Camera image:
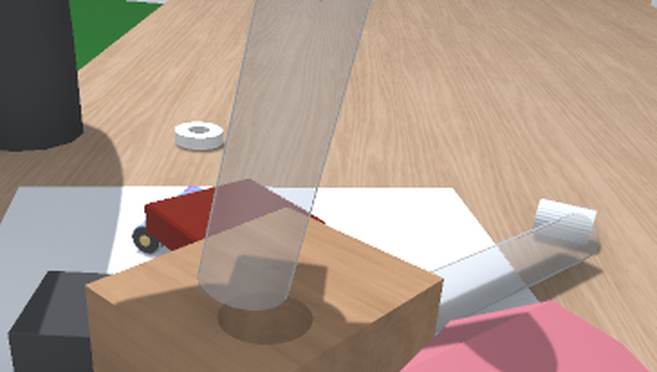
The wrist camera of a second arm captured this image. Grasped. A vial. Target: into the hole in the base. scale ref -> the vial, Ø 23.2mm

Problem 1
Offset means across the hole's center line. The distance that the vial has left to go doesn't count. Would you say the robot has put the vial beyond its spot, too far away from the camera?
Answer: Yes

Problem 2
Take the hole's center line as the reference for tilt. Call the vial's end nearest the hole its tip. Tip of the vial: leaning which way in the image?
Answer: Left

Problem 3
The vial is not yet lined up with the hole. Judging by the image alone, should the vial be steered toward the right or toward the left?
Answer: Toward the right
